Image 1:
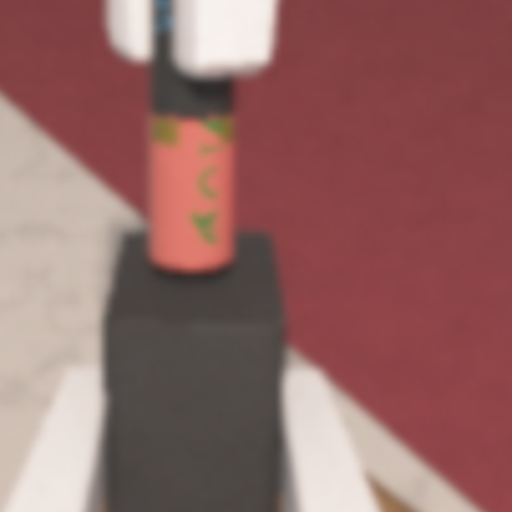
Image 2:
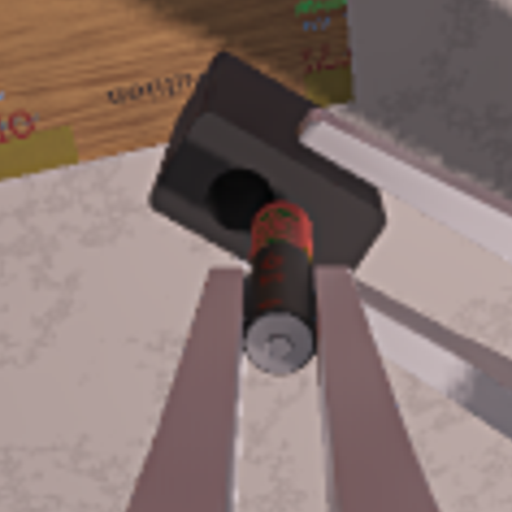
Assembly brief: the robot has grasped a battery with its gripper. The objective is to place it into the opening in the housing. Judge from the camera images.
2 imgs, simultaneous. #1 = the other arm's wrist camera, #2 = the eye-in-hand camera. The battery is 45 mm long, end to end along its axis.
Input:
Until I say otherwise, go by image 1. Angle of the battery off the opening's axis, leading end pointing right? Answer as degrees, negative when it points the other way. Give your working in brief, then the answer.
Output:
Leading end at [191, 258]
20 mm back along its center line: [192, 104]
If it were straight, that would be at [193, 104]
The difference has a component of 0.9 px left
At about 8.07 px/mm, that's 0.9 / 8.07 = 0.1 mm
Its rear end leans asin(0.1 / 20) = 0° that way
=> 0
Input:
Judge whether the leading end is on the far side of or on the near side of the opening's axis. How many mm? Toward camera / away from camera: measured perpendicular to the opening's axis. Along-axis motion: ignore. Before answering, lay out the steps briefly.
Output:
Image 1: leading end at [191, 258], opening at [191, 259]
Image 2: leading end at [281, 228], opening at [240, 200]
Let g be the gap along the axis, d the offset away from image 1's camera, and s the offset to the right in image 1
s ≈ 0.1 mm
In image 1 it looks 0.1 mm out along the axis: 0.95 g + 0.3 d = 0.1
In image 2 it looks 7.9 mm across the axis (right is positive): -0.91 d + 0.41 s = 7.9
Solving: g = 2.8 mm, d = -8.6 mm
=> near side, 8.6 mm
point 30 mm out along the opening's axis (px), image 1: [193, 37]
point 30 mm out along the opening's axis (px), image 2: [233, 266]
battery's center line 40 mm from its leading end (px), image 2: [279, 330]
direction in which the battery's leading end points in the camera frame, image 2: [0.07, -0.32, 0.94]
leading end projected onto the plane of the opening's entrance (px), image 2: [281, 222]
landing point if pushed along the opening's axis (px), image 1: [191, 279]
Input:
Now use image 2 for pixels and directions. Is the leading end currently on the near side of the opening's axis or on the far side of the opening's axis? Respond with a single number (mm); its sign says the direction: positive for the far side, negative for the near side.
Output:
3.9
